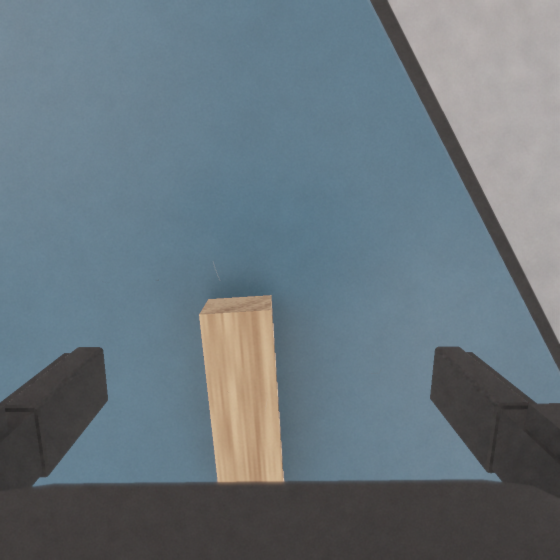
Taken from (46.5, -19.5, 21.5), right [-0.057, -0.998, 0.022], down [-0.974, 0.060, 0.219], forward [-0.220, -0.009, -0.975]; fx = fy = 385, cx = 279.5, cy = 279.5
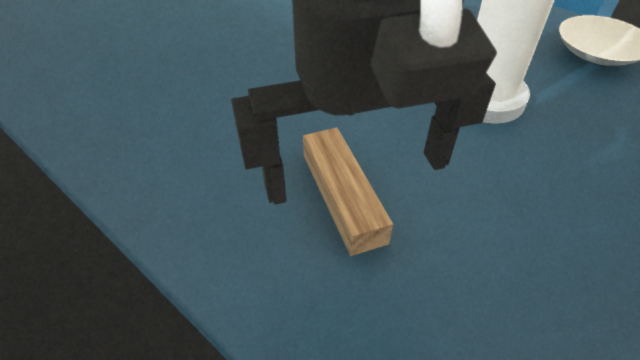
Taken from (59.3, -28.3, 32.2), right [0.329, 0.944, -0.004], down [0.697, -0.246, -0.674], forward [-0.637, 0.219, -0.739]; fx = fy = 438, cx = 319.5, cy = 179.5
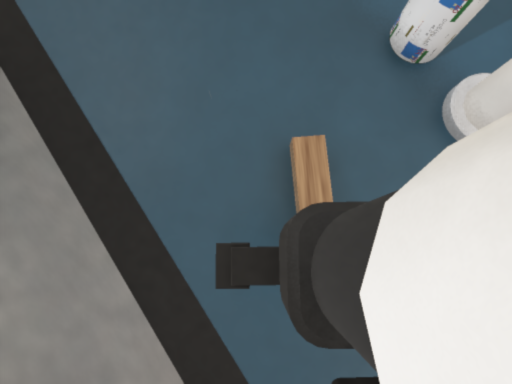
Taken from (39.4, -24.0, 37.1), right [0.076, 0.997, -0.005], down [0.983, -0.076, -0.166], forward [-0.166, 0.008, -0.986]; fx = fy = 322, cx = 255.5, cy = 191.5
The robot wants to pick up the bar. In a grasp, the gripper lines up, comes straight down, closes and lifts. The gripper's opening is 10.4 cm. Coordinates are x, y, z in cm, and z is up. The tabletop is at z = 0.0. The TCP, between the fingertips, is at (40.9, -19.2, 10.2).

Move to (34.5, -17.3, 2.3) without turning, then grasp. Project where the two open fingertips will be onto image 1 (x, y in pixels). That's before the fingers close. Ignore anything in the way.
(150, 418) and (338, 417)

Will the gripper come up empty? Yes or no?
No

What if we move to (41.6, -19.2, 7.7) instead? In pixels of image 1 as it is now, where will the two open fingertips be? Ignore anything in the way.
(130, 326) and (406, 326)

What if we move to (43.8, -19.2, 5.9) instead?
(138, 259) and (391, 260)

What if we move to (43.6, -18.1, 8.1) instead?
(89, 279) and (381, 279)

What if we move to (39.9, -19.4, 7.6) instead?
(143, 367) and (410, 366)

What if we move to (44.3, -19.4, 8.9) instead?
(113, 260) and (426, 262)

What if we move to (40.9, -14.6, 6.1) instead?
(36, 337) and (285, 336)
